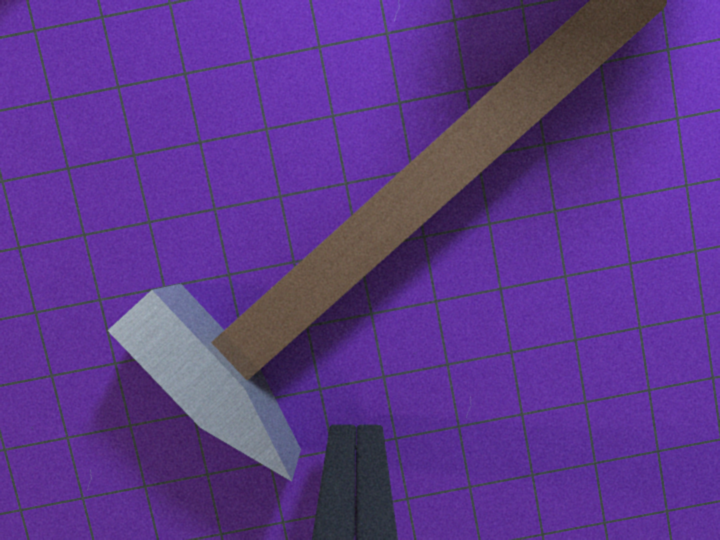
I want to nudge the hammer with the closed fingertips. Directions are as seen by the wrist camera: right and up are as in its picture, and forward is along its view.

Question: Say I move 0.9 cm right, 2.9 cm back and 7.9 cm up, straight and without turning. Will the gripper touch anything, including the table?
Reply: No.

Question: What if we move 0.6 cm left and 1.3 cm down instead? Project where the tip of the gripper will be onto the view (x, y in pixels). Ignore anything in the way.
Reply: (341, 480)
